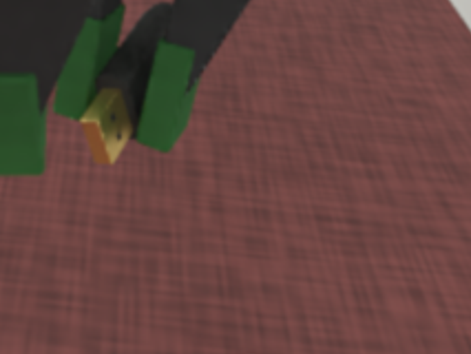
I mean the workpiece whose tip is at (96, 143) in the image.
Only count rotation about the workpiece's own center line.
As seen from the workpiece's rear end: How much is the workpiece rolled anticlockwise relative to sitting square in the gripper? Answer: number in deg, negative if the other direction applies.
-21

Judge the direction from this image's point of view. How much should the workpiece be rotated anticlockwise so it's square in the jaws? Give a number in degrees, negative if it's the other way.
-21
